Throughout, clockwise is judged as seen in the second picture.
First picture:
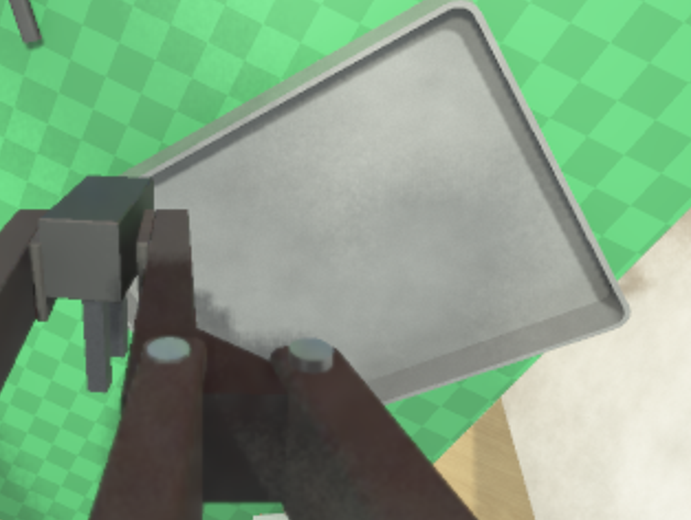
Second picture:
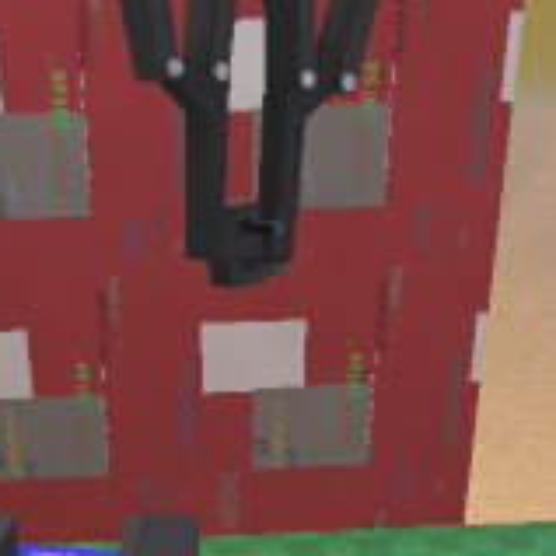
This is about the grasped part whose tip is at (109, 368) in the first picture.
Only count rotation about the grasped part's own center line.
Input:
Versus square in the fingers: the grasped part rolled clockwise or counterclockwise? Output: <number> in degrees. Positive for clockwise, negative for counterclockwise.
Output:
-9
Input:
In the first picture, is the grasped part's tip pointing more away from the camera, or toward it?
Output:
away
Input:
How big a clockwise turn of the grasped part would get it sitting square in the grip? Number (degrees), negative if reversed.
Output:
9
